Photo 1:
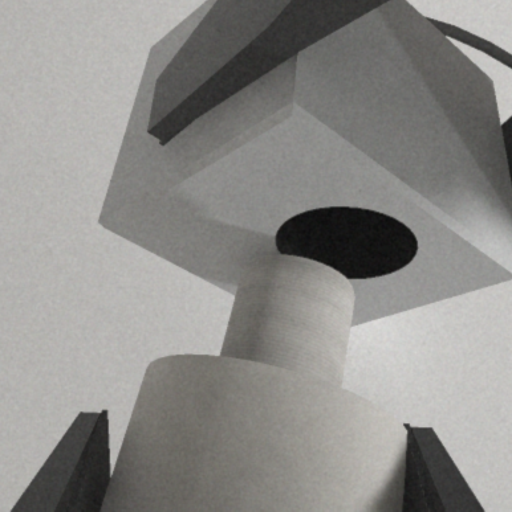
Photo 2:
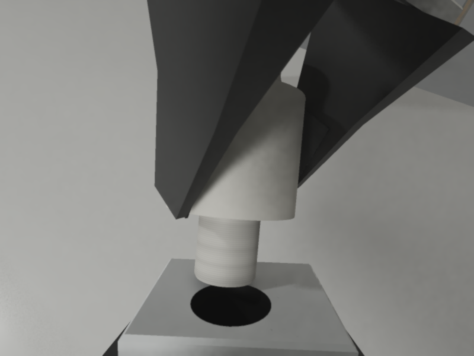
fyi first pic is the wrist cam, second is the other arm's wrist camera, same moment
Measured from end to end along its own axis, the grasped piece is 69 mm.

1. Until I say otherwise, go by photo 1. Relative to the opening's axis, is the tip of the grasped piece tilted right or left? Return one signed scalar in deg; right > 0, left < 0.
7

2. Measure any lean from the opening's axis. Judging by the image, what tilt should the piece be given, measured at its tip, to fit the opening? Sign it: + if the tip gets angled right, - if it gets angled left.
-7°

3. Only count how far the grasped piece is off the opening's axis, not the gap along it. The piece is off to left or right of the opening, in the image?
Left

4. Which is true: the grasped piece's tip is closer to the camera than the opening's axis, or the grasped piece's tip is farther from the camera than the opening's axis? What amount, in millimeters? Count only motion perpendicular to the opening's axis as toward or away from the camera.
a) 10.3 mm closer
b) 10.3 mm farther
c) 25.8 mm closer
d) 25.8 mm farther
b

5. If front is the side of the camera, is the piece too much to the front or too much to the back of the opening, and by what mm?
Too much to the back, 10.3 mm.

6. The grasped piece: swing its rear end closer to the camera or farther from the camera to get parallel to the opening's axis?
closer

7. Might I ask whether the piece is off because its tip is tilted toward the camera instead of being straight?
Yes
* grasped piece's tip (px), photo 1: (298, 281)
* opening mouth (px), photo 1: (345, 245)
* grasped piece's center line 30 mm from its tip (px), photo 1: (257, 479)
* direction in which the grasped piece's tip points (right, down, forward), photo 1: [0.25, -0.77, 0.59]
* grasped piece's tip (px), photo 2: (224, 276)
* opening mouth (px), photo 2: (230, 301)
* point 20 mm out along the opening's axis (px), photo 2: (233, 228)
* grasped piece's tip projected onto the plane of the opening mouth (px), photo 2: (224, 280)
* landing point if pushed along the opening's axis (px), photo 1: (298, 274)
